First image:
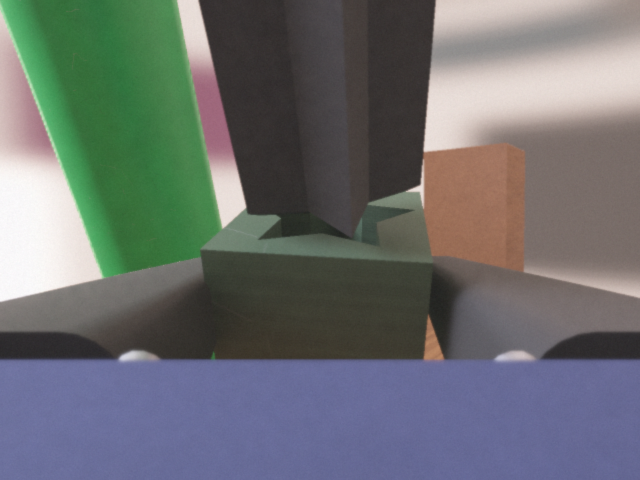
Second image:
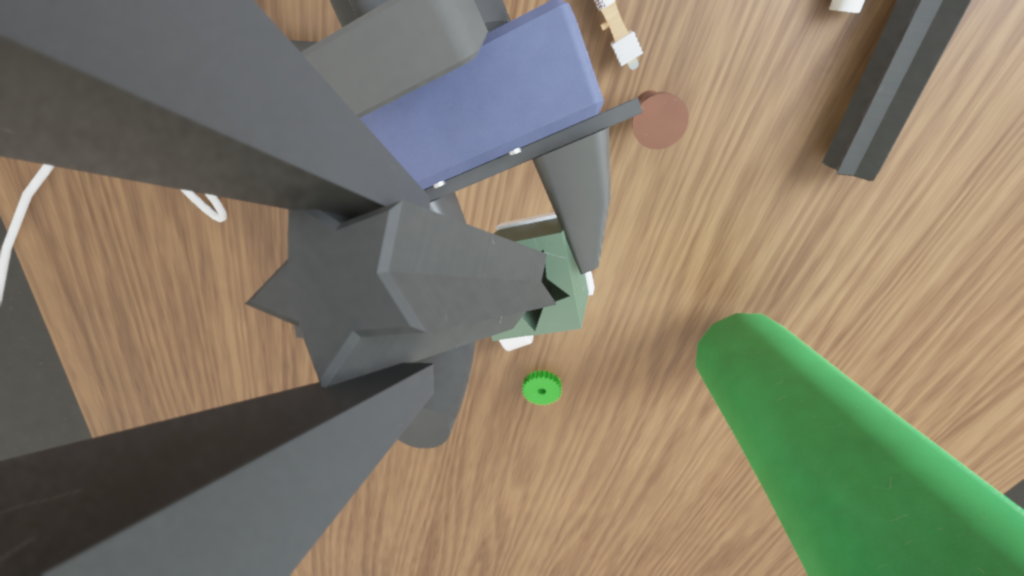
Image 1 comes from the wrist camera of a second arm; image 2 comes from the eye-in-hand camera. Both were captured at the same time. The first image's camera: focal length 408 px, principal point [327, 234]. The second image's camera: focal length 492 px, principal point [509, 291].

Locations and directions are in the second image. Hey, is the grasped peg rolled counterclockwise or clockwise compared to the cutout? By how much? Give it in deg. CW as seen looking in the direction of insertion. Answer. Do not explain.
Clockwise, 16 degrees

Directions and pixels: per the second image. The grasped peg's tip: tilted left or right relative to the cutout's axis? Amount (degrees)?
Right, 3 degrees

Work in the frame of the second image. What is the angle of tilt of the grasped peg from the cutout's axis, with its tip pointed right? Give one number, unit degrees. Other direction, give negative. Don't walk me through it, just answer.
+3

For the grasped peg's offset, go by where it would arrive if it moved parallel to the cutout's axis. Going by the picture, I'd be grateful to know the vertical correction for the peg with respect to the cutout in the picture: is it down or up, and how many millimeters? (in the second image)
Down, 3 mm

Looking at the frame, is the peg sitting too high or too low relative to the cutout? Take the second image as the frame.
Too high

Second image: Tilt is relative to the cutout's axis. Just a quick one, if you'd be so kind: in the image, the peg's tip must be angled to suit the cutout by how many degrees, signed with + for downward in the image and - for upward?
-16°

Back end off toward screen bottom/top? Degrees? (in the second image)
Toward screen top, 16°

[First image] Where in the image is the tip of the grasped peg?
[331, 190]

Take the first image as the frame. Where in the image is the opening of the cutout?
[330, 215]

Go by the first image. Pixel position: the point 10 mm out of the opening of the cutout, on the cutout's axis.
[329, 169]

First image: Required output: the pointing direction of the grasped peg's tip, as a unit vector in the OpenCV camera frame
[0.07, 0.79, 0.61]

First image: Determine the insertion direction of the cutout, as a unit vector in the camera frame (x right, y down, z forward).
[0.01, 0.93, 0.37]

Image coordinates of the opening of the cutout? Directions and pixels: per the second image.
[525, 289]

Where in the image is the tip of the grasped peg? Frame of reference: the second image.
[518, 286]

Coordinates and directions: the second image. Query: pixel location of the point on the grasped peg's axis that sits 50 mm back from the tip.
[481, 285]

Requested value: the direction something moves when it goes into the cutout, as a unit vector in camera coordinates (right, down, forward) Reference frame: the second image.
[0.21, -0.29, 0.93]

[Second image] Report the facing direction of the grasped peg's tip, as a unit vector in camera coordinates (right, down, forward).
[0.25, -0.01, 0.97]

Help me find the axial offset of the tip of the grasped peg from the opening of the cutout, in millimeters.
7 mm

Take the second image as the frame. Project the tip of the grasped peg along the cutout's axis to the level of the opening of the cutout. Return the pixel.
[521, 281]

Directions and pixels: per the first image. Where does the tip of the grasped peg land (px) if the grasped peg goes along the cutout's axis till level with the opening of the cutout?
[331, 221]

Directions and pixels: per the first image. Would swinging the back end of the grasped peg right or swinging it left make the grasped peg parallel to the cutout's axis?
Right

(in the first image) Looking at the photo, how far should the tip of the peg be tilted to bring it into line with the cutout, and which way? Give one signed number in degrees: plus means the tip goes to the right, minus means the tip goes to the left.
-3°
